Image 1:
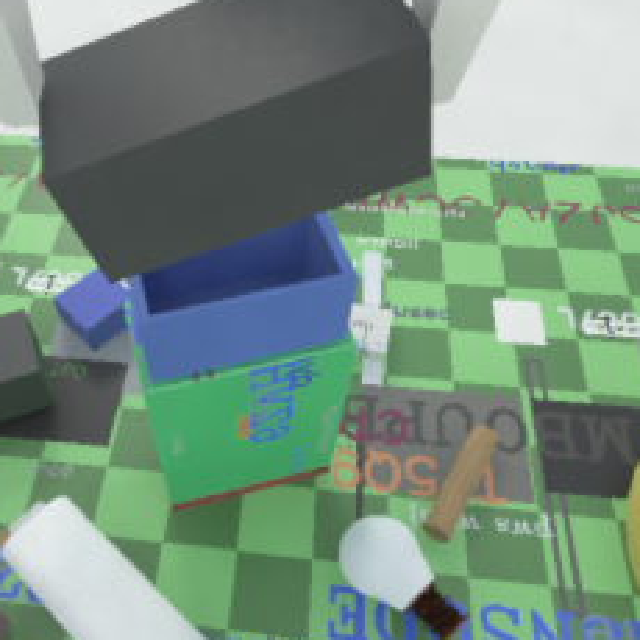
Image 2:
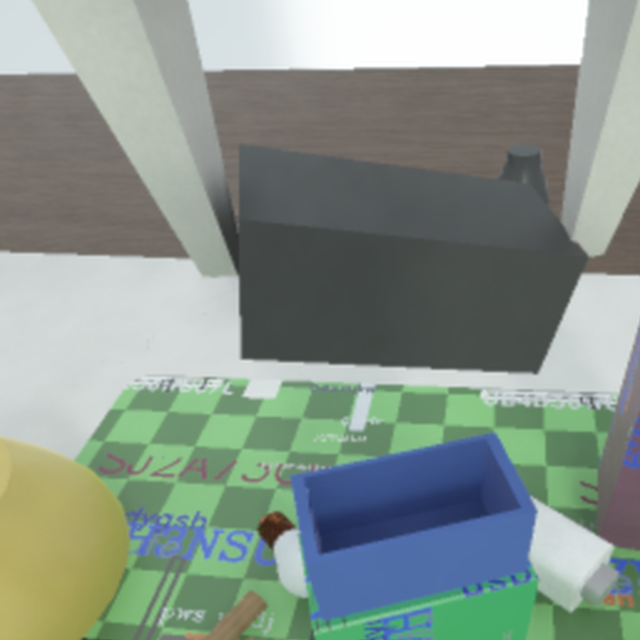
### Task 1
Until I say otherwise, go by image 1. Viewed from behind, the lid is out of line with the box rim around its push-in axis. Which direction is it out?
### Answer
Clockwise
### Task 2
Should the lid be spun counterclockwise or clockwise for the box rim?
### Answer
Counterclockwise
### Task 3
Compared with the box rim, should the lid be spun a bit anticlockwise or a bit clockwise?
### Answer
anticlockwise
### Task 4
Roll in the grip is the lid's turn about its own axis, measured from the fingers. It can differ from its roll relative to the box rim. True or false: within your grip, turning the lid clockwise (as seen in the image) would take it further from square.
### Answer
False
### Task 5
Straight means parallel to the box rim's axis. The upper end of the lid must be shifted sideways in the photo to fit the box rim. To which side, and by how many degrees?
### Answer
Right, 14°
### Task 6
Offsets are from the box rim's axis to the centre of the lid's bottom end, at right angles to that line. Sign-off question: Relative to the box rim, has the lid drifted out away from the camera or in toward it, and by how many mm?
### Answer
In toward the camera, 11.8 mm
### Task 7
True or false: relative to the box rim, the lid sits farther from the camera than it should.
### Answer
False
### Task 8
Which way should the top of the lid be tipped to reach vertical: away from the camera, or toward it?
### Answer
away
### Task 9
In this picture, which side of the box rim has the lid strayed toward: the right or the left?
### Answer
It has strayed toward the right.
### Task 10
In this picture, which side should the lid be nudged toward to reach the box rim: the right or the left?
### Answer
It should be nudged toward the left.
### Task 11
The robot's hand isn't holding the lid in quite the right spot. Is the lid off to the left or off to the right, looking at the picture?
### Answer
It's off to the right.
